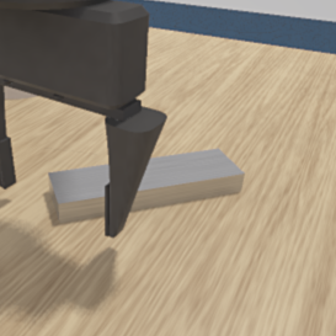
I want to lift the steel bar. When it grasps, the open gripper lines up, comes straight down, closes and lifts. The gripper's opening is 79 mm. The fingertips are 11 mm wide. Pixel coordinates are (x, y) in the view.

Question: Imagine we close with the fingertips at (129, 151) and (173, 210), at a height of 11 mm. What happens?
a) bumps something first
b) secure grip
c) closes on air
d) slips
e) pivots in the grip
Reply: b
